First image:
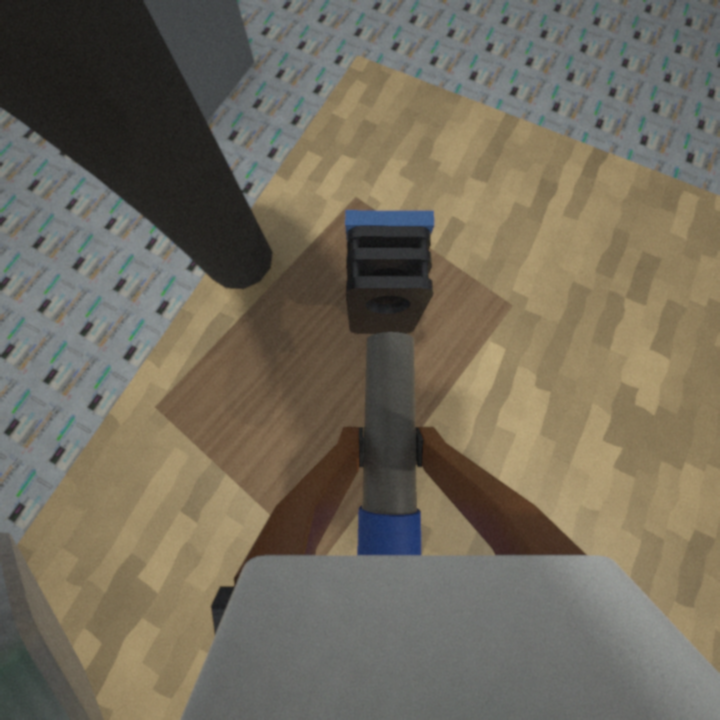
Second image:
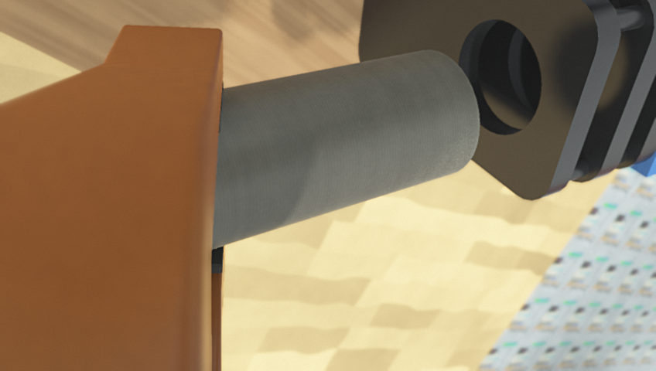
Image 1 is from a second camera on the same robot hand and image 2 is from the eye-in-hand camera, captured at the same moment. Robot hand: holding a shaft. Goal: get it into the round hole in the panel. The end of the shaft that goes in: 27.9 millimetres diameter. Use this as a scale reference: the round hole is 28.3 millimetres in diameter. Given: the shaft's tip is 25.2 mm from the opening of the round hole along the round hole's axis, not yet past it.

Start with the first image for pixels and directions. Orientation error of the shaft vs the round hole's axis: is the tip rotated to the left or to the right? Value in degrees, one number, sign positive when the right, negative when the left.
1.2
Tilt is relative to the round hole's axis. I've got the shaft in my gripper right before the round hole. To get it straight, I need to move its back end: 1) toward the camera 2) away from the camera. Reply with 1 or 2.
2
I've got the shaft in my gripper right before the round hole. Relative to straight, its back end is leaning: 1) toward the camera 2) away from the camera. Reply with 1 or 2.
1
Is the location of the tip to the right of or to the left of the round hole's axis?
right
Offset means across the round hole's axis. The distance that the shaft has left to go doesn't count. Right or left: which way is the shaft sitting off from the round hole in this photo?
right
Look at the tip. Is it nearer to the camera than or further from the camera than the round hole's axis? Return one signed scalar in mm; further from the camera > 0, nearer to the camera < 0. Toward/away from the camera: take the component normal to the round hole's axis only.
-7
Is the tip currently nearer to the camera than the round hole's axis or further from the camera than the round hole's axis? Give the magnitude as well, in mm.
nearer, 7 mm
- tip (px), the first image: (390, 340)
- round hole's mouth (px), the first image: (387, 305)
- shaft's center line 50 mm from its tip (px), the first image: (389, 427)
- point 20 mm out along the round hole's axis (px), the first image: (388, 335)
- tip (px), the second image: (433, 113)
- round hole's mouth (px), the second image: (496, 78)
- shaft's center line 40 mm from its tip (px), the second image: (275, 153)
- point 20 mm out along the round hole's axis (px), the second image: (432, 93)
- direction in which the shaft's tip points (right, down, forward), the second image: [0.84, -0.24, 0.49]
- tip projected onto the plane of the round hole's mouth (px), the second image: (517, 92)
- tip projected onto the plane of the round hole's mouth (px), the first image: (389, 300)
